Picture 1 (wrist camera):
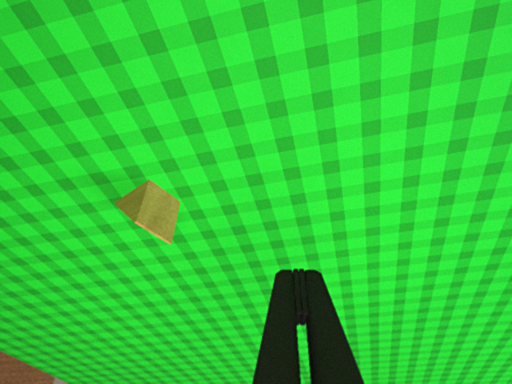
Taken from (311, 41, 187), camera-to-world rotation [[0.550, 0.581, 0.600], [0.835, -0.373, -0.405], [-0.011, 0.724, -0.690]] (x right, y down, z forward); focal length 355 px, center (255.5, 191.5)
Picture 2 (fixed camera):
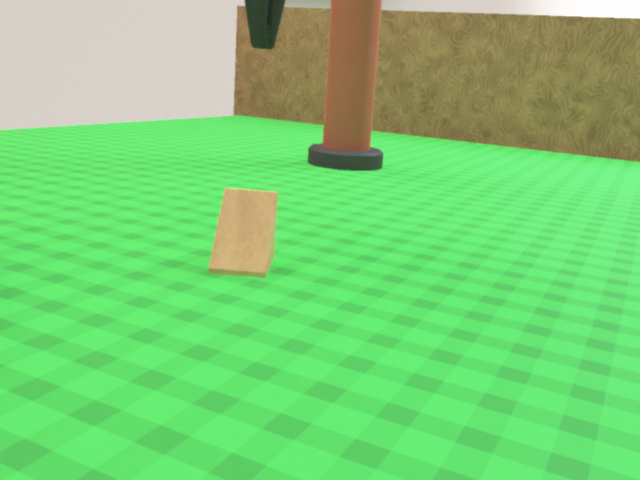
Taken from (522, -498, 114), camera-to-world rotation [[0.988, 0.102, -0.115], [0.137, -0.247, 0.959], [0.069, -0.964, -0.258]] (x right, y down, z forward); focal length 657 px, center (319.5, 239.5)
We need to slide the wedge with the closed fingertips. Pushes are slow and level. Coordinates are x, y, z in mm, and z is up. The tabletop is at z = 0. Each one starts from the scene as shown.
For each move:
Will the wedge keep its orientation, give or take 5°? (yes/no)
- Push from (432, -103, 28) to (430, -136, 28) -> no
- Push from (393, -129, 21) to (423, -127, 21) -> no
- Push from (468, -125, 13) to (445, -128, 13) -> no
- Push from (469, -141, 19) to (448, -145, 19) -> no
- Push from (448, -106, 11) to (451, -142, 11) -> no
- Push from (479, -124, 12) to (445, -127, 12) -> no
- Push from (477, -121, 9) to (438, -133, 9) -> no
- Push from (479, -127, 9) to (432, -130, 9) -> no
